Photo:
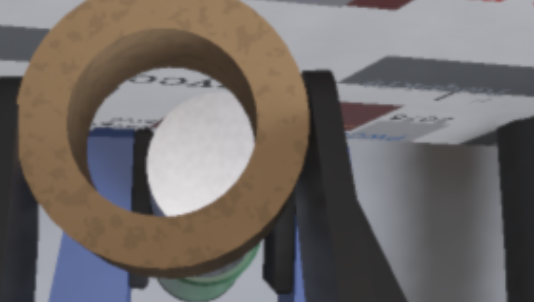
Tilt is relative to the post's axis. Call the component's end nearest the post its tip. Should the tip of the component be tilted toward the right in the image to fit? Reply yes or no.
no
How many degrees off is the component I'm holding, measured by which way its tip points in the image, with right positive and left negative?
3°
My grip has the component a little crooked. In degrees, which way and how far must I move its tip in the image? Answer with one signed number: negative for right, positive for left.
3°
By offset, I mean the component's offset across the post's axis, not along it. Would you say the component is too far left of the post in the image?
Yes
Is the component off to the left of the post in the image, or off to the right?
It's off to the left.
